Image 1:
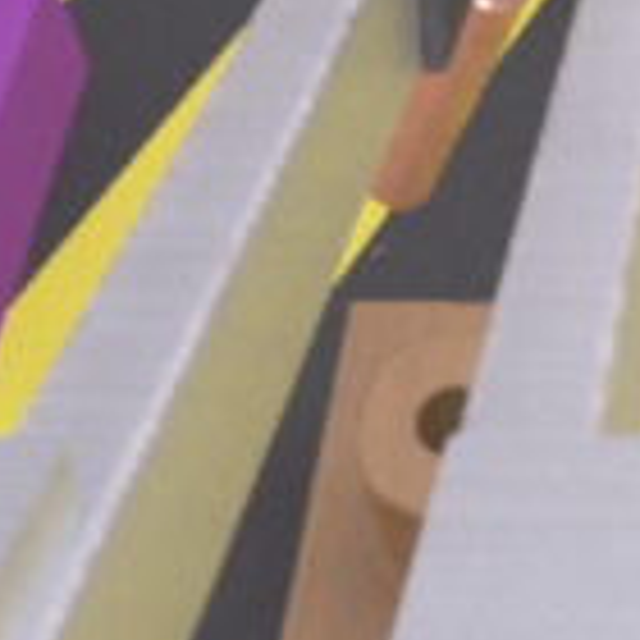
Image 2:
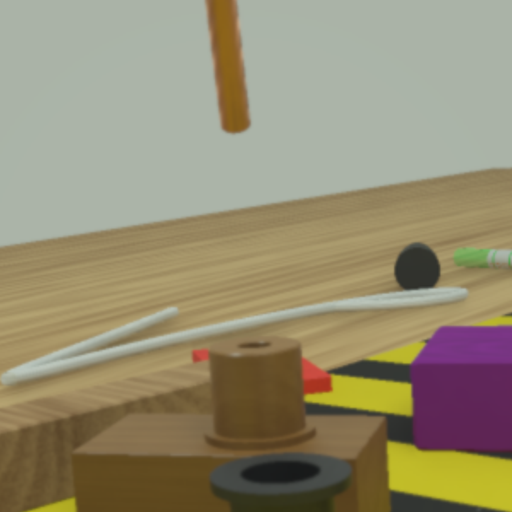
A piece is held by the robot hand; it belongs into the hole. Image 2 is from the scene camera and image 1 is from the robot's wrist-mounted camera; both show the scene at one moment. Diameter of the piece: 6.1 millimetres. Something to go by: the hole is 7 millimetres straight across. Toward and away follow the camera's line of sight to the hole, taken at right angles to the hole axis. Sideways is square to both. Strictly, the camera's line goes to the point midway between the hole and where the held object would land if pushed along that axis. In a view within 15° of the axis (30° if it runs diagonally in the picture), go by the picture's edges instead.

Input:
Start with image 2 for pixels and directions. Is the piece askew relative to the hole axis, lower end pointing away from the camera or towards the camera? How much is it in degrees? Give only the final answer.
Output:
23° away

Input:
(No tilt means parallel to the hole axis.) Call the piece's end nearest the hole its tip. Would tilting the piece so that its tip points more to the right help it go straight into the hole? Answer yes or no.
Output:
no

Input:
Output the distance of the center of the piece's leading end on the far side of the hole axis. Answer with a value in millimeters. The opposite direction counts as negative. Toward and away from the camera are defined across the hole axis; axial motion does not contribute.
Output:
-0.4

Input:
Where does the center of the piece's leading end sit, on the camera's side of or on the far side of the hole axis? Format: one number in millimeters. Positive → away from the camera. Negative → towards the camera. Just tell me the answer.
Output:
-0.4

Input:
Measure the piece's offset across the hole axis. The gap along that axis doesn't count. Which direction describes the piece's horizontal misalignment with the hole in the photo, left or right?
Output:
Left

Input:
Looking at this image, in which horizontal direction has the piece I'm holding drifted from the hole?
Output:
To the left.

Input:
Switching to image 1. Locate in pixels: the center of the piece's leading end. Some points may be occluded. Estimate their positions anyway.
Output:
(394, 182)

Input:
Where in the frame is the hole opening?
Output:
(450, 419)

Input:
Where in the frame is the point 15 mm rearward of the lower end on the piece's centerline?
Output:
(445, 81)

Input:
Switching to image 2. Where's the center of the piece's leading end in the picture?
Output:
(236, 128)

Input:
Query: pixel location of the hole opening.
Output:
(254, 344)

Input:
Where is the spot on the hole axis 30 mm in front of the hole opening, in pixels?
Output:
(245, 198)

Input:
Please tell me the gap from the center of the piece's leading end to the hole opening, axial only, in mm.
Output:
44.0

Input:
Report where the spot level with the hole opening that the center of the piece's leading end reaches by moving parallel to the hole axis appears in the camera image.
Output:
(250, 345)

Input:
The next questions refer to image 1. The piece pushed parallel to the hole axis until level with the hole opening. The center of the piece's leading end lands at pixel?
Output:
(455, 427)

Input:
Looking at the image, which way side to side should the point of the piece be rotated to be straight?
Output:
Right

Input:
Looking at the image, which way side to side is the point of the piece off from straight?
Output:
Left
